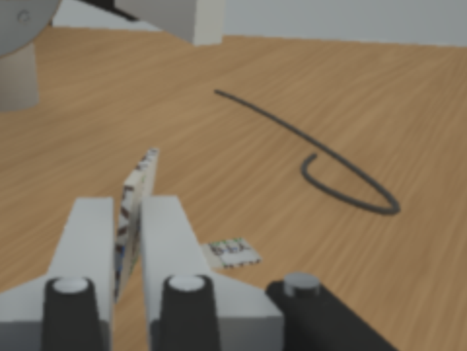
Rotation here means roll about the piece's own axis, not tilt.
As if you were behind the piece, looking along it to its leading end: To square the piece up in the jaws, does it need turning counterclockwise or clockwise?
counterclockwise
